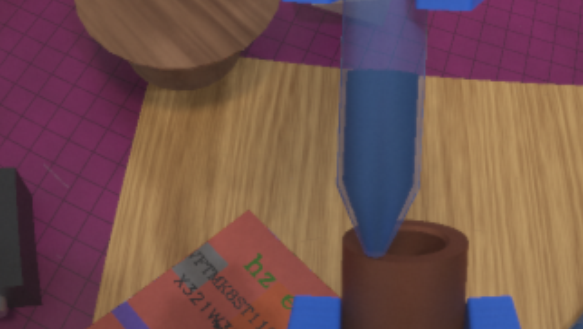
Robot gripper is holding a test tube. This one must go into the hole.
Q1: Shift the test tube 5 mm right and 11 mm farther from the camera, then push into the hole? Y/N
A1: Yes. It's already straight, so go ahead.
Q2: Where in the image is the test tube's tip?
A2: (374, 253)
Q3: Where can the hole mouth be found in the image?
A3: (405, 239)
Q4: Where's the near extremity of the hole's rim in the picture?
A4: (405, 254)
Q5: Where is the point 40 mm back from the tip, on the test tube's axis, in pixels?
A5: (384, 29)
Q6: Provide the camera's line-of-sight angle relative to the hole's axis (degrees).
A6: 69 degrees
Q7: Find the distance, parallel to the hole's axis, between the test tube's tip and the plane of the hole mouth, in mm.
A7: 1 mm
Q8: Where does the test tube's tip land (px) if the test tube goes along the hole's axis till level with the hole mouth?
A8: (374, 259)
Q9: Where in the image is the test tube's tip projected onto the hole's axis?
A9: (405, 233)
